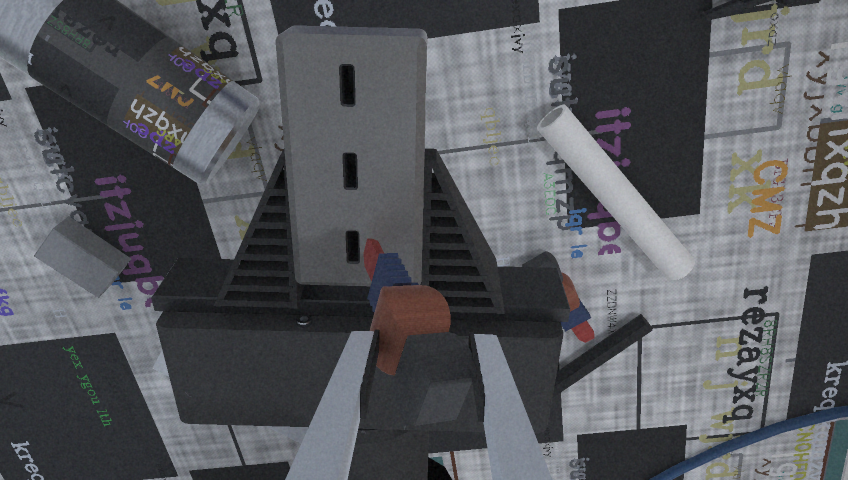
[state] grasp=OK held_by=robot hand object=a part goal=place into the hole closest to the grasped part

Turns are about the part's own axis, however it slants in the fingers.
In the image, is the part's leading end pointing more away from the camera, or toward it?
Away
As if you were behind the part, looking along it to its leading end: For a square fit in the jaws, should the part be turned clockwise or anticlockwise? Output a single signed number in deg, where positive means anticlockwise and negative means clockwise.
14.4
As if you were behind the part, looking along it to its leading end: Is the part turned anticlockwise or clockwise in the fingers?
Clockwise
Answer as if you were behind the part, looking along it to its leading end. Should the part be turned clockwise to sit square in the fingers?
No
